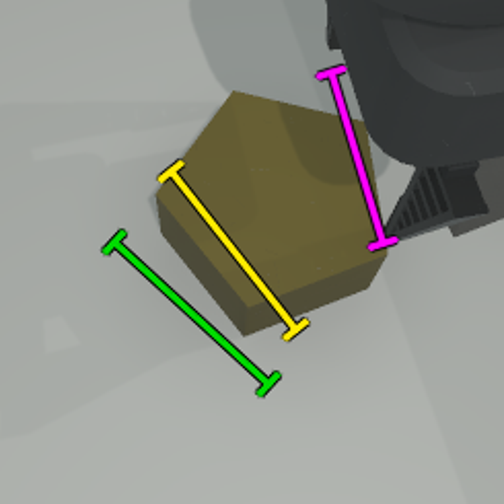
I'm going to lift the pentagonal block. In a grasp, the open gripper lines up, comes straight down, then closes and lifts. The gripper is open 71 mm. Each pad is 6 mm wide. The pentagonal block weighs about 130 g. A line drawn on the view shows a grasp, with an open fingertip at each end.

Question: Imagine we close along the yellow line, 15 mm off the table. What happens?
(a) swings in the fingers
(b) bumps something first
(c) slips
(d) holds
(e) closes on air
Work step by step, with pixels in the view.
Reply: Open fingertips: (171, 171) and (295, 329)
Way in: clear.
The fingers overlap it by 22 mm from their tips.
Width at the pads: 57 mm
Once gripped, the pads press on it about 20° from head-on.
Weight: about 130 g
Center of mass: (274, 210), 20 mm horizontally from the middle of where it's gripped
The pads can hold that.
Answer: d
